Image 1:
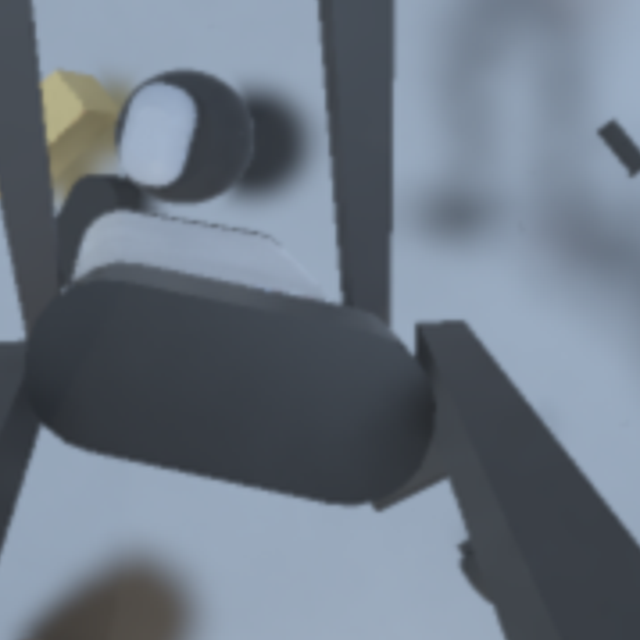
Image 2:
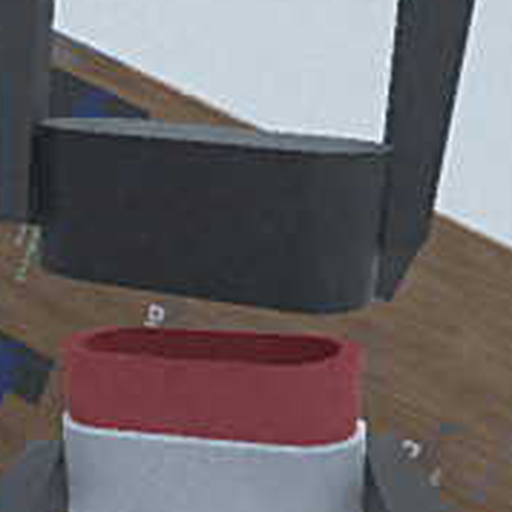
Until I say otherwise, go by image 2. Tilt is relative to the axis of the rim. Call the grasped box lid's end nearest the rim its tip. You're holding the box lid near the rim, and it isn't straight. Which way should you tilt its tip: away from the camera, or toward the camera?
toward
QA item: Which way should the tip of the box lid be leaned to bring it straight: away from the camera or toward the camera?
The tip should be leaned 4° toward the camera.
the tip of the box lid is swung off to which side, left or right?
left
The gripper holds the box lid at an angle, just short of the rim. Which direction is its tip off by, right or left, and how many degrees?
Left, 5 degrees
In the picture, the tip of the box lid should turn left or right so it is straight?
right
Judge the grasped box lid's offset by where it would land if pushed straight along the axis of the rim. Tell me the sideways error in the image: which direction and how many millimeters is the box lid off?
Left, 0.9 mm
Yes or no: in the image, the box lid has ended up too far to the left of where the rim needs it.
Yes
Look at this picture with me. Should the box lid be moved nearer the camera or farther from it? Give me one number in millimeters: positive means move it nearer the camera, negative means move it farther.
-2.7 mm
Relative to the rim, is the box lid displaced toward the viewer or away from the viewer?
Toward the viewer
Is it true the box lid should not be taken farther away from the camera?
No
